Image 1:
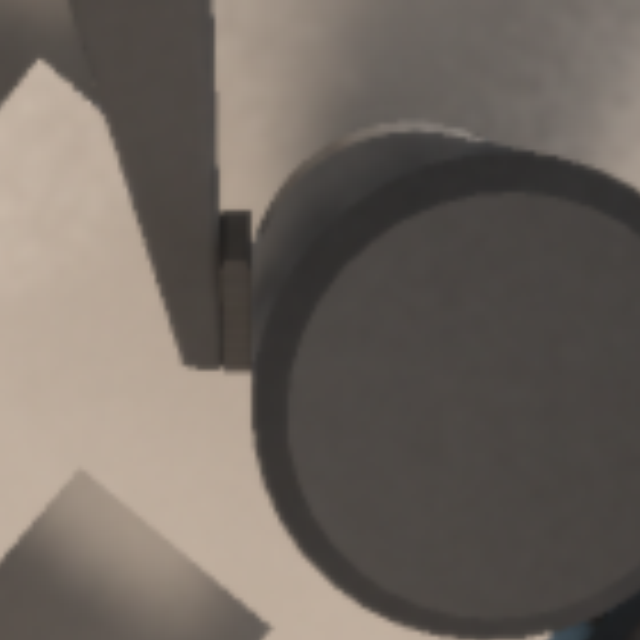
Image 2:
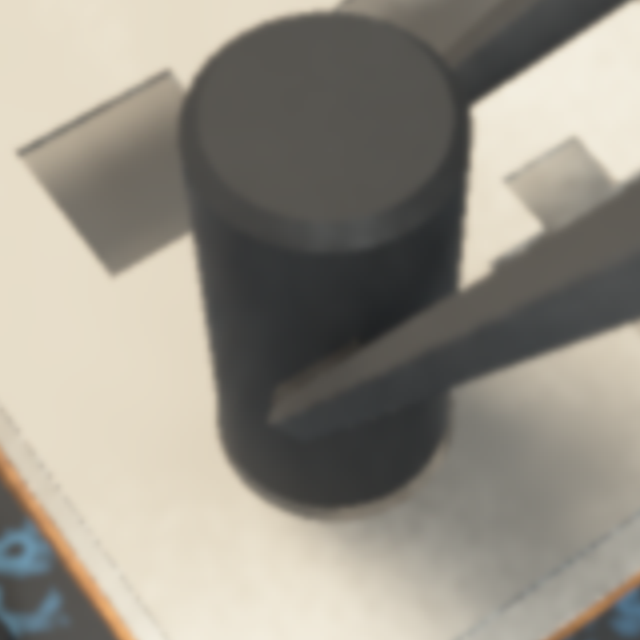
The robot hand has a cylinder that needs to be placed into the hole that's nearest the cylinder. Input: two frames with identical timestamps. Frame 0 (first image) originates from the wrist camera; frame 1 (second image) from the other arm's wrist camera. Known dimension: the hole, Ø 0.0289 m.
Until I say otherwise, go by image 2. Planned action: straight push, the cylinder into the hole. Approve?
Yes. It's lined up and straight, so guide it straight in.
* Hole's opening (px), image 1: (407, 290)
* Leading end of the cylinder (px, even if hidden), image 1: (407, 292)
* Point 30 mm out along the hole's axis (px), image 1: (445, 333)
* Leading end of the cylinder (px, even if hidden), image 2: (334, 411)
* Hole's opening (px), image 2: (335, 412)
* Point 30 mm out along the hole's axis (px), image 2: (333, 285)
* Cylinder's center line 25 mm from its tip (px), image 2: (331, 306)
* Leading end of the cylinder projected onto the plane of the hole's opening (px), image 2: (334, 412)
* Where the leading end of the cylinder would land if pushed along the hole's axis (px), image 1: (407, 292)
